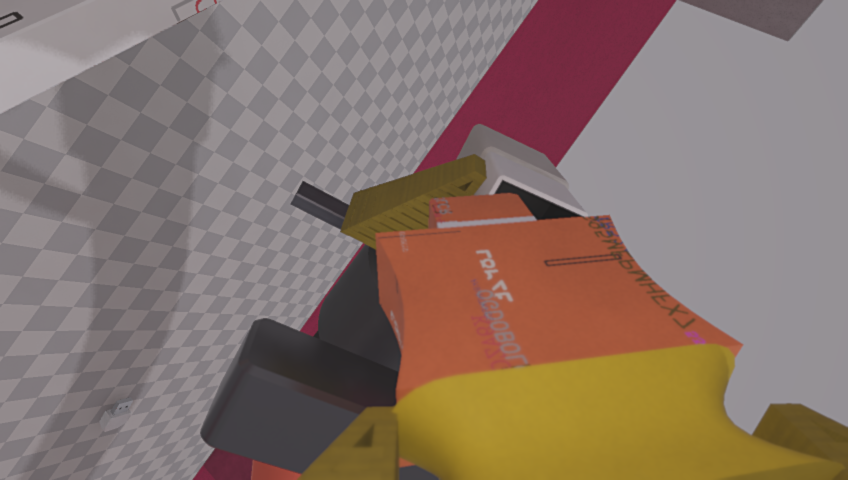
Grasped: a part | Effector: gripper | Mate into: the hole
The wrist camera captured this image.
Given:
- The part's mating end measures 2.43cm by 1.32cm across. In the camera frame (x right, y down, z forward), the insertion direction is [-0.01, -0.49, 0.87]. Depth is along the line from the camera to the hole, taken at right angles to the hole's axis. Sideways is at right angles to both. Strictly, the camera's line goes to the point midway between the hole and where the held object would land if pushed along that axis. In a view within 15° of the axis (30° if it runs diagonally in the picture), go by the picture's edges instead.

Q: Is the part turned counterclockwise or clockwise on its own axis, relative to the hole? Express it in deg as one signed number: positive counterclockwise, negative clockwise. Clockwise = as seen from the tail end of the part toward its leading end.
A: 25
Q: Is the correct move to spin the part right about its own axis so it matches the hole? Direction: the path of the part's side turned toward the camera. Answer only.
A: Yes
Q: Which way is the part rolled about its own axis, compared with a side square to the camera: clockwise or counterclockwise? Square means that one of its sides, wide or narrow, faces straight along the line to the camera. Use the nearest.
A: Clockwise
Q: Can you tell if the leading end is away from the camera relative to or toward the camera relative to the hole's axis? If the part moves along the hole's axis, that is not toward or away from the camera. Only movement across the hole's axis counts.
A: Toward
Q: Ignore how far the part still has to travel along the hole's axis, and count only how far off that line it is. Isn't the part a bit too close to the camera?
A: Yes
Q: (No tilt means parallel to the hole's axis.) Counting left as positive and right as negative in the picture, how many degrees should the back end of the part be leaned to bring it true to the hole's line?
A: 6°
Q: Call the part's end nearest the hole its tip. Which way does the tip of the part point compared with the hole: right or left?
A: Left
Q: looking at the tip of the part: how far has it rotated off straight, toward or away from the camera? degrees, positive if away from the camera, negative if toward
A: -8°
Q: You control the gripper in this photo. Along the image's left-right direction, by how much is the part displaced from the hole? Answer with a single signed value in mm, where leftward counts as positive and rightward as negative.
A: +14.9 mm
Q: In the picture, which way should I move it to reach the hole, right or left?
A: right
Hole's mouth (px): (528, 222)
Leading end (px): (469, 214)
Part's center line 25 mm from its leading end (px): (497, 268)
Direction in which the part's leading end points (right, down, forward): [-0.16, -0.56, 0.82]
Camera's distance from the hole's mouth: 13.7 cm
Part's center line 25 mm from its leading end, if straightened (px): (482, 262)
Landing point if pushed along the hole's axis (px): (465, 198)
